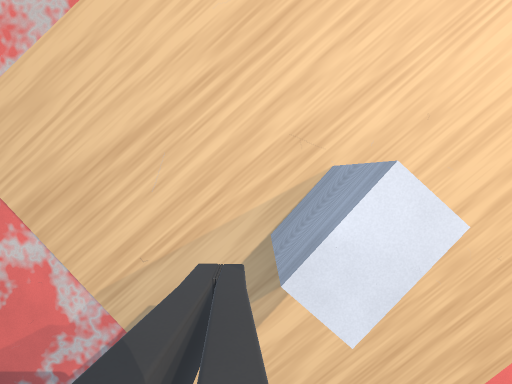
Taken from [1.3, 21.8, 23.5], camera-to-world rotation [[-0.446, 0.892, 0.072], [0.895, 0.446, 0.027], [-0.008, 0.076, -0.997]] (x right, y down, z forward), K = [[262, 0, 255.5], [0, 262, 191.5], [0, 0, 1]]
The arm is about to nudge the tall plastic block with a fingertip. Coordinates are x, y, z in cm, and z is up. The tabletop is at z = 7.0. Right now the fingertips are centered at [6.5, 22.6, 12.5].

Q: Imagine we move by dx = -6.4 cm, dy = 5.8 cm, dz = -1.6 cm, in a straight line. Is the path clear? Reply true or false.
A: false

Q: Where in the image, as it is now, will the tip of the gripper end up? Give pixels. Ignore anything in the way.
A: [391, 211]

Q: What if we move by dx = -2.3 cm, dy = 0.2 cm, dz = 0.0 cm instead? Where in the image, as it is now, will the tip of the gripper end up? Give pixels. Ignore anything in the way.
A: [247, 245]

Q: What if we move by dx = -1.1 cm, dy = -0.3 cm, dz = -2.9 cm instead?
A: [232, 244]

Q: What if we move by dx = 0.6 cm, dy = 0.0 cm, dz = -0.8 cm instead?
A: [217, 291]

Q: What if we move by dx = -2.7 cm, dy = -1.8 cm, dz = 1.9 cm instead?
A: [199, 223]
